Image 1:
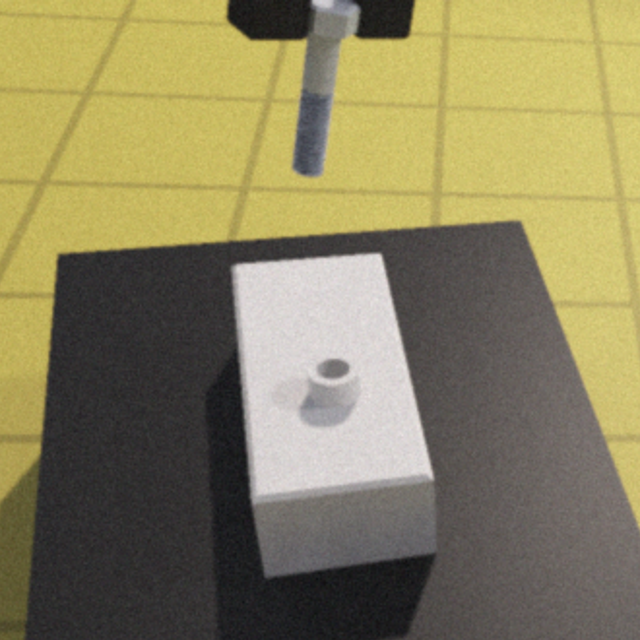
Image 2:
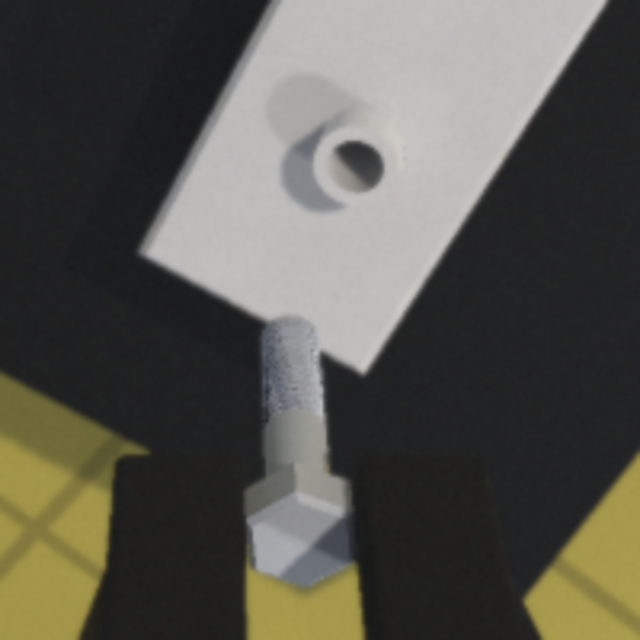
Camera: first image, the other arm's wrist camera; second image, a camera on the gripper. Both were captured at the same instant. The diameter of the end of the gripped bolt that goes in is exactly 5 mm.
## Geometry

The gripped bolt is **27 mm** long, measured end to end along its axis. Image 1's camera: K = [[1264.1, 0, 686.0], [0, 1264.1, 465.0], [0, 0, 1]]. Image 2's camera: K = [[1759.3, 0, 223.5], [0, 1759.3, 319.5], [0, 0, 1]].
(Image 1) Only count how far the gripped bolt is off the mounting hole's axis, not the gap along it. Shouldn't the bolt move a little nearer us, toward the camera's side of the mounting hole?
Yes
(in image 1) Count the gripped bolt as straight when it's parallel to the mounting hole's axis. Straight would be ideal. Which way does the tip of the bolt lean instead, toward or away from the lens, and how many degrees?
Toward the lens, 3°
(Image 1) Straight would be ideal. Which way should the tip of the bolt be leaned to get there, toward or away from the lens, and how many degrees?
Away from the lens, 3°
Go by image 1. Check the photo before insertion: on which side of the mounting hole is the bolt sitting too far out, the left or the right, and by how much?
The left, 1 mm
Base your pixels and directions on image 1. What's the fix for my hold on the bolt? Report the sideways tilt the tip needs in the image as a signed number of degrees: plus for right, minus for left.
12°
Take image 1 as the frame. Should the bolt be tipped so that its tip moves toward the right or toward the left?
Its tip should move toward the right.
